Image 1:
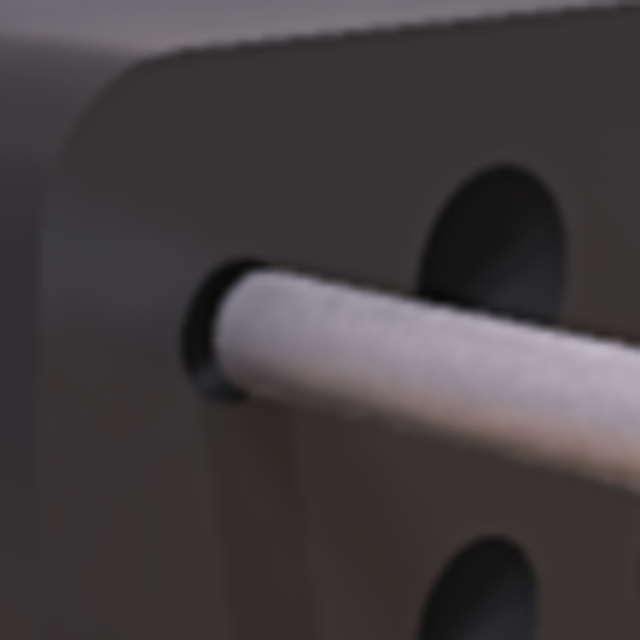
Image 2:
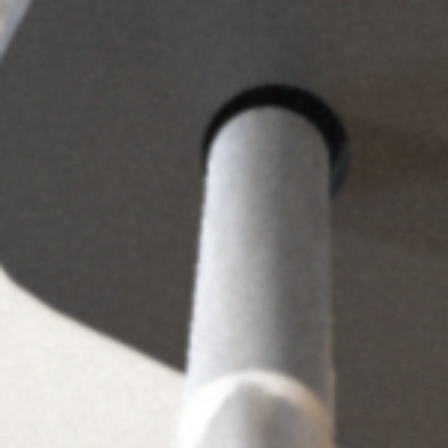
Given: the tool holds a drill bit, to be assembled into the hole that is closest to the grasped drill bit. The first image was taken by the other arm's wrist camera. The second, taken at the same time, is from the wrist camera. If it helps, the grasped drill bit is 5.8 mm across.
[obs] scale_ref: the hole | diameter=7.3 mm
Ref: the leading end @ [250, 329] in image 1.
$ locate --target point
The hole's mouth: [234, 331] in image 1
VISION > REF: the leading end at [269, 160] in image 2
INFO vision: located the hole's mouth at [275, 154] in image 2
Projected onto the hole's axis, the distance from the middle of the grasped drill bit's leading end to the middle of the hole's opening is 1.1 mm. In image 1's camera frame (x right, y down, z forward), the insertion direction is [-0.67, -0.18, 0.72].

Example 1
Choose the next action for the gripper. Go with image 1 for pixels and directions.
It's lined up and straight, so push it straight in.
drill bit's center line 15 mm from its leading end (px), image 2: [264, 277]
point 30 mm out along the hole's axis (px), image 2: [268, 416]
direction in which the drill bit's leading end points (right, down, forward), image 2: [0.00, -0.28, 0.96]
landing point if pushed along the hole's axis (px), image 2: [269, 152]
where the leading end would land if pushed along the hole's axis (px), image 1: [234, 325]
